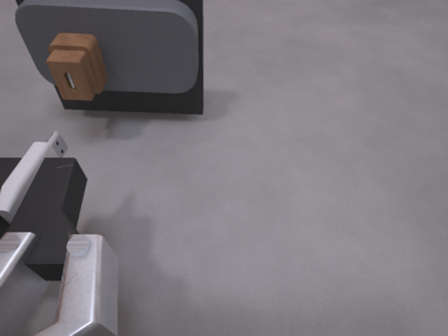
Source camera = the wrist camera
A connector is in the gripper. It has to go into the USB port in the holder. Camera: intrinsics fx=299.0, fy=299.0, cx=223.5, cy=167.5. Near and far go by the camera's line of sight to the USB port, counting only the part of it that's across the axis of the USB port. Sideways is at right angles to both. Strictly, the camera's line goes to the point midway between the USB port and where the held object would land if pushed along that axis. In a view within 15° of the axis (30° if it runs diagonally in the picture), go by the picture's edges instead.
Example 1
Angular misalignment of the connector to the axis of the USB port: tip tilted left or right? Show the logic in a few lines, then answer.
Tip at (60, 139)
20 mm back along its center line: (28, 189)
If it were straight, that would be at (35, 190)
The difference has a component of 6.6 px left
At about 4.08 px/mm, that's 6.6 / 4.08 = 1.6 mm
Its tail end leans asin(1.6 / 20) = 5° that way, so its tip points right
Final answer: Right
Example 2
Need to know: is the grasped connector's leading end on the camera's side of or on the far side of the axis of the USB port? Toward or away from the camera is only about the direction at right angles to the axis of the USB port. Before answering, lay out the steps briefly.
Tip at (60, 139), USB port at (70, 82)
Gap along the axis ≈ 36.3 mm
Pushed straight in, it lands at (92, 76)
Its miss has a component of 15.7 px towards the camera
Scale that way ≈ 1.87 px/mm
Offset = 15.7 / 1.87 = 8.4 mm
Final answer: Camera's side
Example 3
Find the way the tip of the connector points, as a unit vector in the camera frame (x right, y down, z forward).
[0.10, -0.76, 0.65]
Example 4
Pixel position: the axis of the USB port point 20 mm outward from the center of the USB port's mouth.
(52, 113)
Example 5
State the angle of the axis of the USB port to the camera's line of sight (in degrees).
42°
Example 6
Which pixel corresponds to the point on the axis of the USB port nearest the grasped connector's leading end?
(34, 145)
